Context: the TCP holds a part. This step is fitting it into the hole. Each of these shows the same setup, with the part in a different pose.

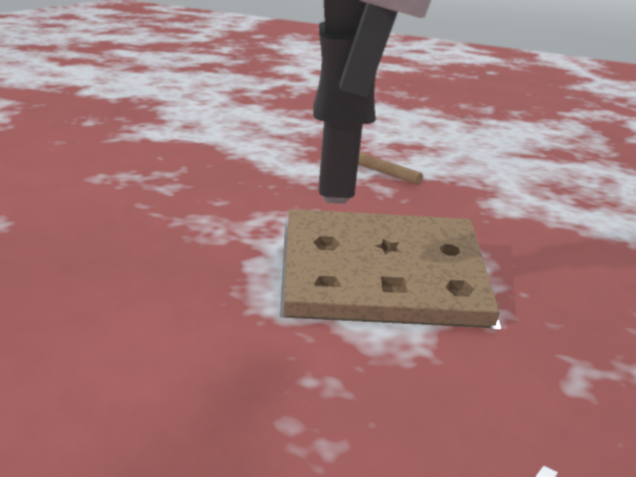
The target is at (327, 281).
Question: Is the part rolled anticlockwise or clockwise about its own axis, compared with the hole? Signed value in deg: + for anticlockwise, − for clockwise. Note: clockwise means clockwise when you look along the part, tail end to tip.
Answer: 0

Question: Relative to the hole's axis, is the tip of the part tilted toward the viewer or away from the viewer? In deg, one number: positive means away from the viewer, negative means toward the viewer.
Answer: 0

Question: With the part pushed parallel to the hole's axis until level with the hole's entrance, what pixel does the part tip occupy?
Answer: (327, 281)

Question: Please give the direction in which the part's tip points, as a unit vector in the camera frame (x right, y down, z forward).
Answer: [-0.07, 0.82, 0.57]

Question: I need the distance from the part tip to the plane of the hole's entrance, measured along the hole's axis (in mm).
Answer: 38.5

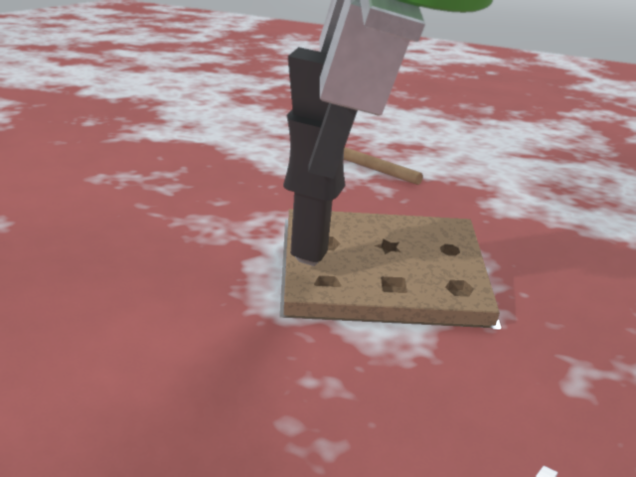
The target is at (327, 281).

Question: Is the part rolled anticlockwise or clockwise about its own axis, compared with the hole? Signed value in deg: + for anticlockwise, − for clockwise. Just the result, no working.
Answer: -22

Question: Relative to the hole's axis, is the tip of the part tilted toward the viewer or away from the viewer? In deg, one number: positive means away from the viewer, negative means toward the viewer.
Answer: 0

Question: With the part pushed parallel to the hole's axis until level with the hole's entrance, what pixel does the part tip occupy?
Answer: (307, 270)

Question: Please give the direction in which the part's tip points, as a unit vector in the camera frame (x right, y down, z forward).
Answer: [-0.07, 0.82, 0.57]

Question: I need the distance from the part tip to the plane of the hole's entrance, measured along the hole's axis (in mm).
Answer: 4.8

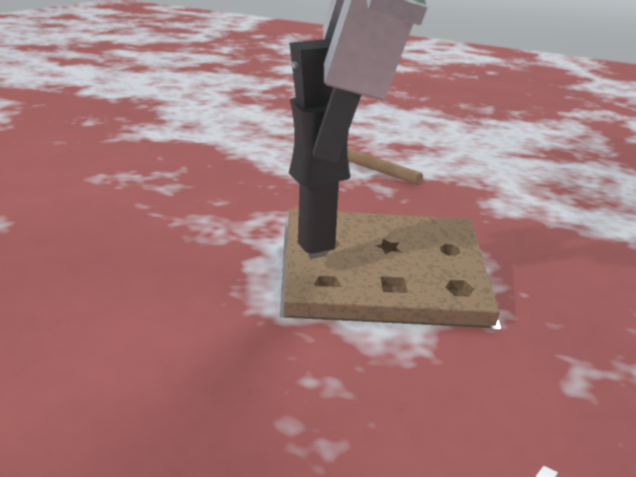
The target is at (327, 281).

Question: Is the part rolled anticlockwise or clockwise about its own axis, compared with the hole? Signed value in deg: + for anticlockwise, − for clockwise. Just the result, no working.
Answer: 25

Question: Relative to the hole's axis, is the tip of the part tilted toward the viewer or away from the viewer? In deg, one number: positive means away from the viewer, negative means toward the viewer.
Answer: -5

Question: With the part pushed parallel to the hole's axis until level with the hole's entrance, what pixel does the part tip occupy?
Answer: (314, 268)

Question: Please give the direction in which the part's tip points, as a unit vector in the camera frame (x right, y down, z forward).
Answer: [-0.04, 0.87, 0.50]

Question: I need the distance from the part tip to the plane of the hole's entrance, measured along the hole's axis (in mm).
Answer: 6.8

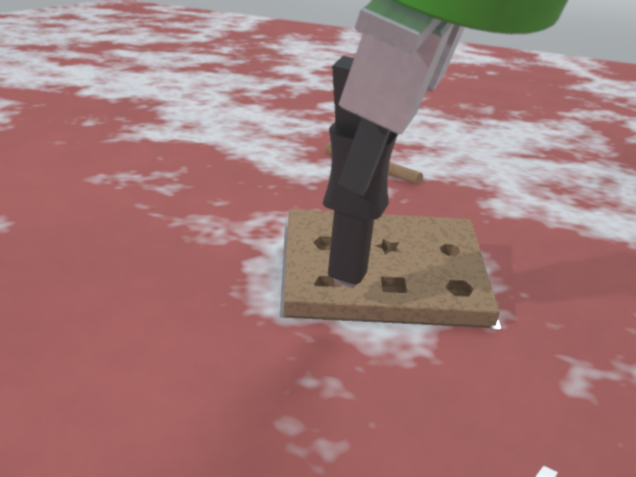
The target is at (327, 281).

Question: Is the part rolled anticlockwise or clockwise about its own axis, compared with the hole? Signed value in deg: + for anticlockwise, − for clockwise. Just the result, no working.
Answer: -23

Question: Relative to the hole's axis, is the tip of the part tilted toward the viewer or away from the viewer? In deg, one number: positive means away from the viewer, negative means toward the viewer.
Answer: 0

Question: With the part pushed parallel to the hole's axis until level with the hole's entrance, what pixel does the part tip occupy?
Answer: (343, 303)

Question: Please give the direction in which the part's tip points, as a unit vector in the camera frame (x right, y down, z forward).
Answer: [-0.07, 0.82, 0.57]

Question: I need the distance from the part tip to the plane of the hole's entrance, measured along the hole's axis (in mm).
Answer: 10.3

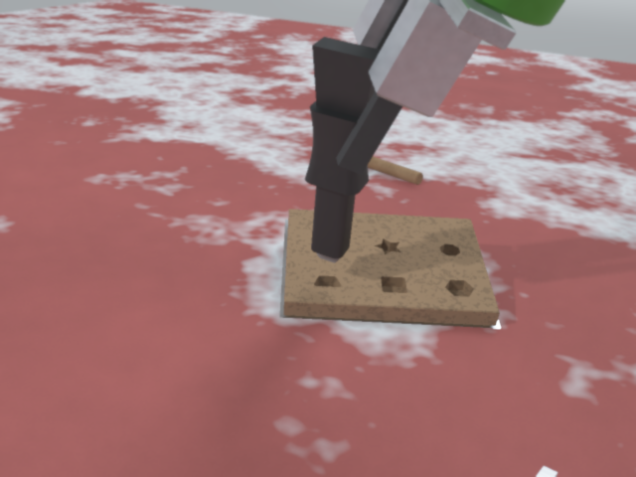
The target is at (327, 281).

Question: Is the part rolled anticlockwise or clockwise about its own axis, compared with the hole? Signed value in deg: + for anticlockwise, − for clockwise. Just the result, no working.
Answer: -25

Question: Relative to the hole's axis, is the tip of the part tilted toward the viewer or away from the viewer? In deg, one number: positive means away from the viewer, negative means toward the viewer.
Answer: 0

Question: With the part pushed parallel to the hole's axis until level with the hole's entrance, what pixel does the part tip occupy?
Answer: (327, 278)

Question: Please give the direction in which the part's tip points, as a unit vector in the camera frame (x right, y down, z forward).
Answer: [-0.07, 0.82, 0.57]

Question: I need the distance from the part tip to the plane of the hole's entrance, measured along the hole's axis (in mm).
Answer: 10.5

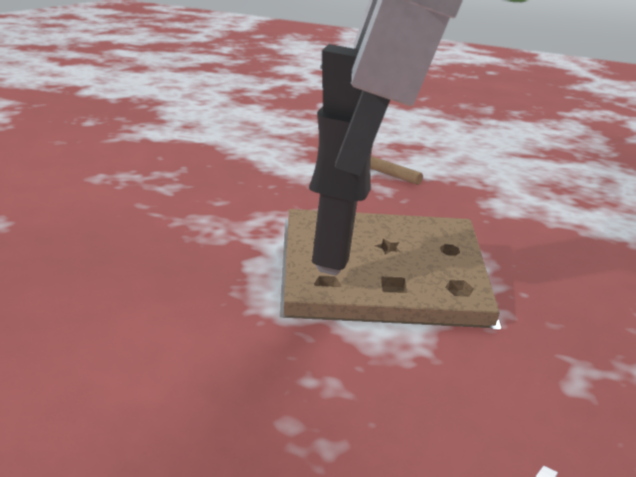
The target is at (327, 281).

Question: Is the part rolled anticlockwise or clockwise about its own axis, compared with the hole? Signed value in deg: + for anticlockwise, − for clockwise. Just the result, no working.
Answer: -17

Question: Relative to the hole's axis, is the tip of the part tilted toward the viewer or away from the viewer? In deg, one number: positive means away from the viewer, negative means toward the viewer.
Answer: -6

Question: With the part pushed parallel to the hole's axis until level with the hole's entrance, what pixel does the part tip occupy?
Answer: (327, 287)

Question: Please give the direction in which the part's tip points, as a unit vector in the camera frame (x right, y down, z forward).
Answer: [-0.10, 0.87, 0.48]

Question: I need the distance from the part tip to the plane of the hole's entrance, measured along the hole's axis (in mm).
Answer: 8.4

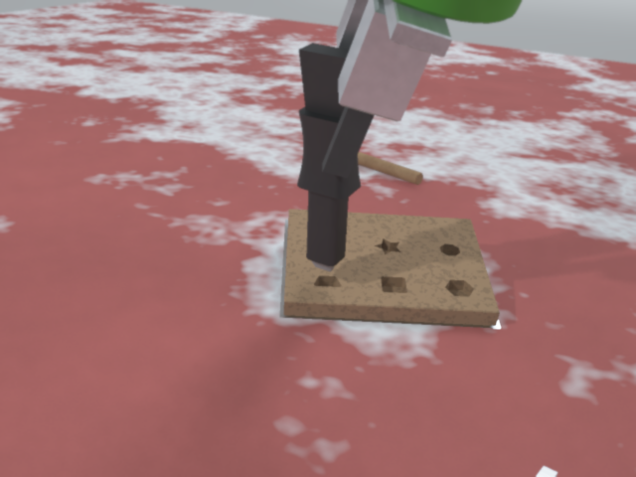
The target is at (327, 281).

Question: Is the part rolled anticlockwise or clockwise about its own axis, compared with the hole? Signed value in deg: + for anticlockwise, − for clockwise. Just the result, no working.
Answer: -30

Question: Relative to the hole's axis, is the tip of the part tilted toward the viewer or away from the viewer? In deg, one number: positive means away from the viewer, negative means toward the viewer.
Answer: -5

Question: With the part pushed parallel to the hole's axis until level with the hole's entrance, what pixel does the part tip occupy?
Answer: (324, 281)

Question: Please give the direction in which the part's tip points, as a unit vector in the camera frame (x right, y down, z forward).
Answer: [-0.03, 0.87, 0.50]

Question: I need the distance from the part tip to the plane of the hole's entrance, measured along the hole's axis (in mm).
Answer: 7.1

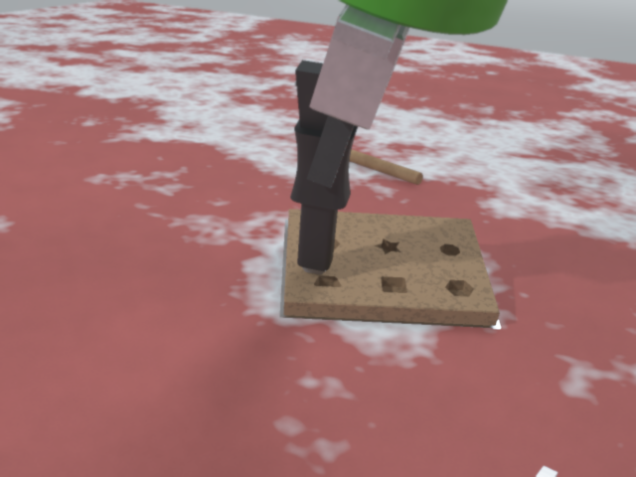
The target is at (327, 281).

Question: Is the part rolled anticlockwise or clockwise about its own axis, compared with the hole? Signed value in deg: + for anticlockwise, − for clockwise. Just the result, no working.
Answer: -14

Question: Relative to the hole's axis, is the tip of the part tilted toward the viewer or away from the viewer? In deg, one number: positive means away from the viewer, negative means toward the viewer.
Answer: 0

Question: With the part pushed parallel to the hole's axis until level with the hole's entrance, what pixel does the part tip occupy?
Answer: (314, 272)

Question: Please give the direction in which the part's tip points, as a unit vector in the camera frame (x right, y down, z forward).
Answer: [-0.07, 0.82, 0.57]

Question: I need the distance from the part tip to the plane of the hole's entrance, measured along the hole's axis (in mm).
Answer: 1.0
